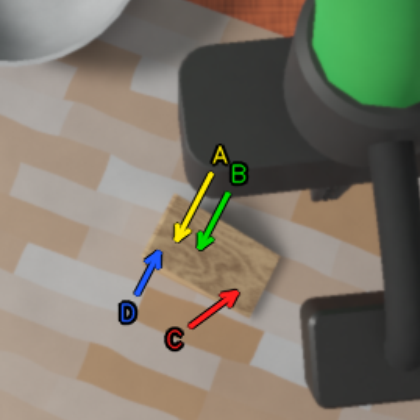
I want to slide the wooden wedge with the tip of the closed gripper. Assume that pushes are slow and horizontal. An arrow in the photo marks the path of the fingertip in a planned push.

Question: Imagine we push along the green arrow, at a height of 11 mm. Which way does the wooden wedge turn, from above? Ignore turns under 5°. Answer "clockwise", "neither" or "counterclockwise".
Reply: neither
